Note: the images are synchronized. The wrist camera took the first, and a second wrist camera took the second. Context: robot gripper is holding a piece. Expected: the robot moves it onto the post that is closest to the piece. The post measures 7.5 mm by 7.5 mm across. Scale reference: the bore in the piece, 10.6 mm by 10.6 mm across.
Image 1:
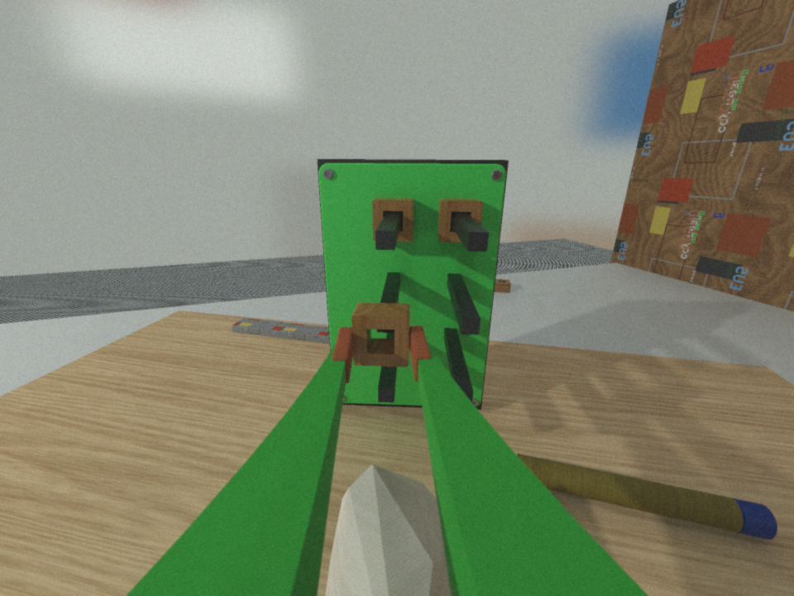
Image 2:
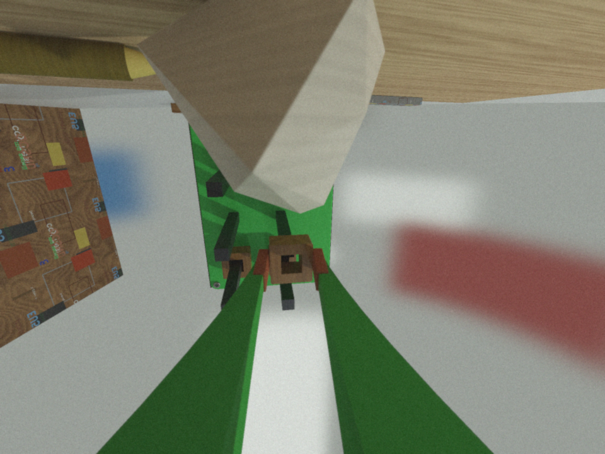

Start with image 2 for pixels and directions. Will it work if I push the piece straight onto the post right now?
Yes. It's lined up and straight, so push it straight on.

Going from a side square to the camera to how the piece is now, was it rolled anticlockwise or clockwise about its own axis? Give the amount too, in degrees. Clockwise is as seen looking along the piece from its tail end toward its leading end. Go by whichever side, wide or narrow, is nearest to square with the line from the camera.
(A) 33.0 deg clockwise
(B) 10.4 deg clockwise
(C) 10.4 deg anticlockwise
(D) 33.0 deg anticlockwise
B
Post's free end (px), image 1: (385, 324)
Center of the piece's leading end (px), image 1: (383, 326)
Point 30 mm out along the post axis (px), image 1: (379, 361)
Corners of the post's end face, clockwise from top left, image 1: (376, 316), (394, 316), (394, 332), (376, 332)
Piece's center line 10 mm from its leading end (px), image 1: (381, 338)
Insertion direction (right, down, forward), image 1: [0.04, -0.35, 0.94]
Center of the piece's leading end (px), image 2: (289, 253)
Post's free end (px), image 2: (287, 251)
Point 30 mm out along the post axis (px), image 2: (293, 280)
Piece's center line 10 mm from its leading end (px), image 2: (291, 261)
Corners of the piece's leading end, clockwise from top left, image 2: (268, 235), (308, 233), (308, 269), (270, 271)
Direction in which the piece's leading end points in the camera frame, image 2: [-0.14, -0.34, 0.93]
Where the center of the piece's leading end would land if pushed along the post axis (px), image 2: (288, 251)
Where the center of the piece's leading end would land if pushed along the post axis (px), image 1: (384, 324)
